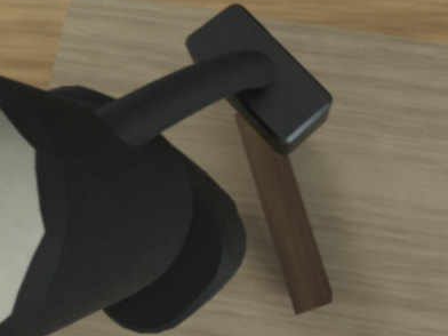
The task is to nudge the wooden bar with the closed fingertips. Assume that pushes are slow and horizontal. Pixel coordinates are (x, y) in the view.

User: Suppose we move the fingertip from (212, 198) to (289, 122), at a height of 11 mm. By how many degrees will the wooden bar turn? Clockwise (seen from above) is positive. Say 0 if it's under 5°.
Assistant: 31
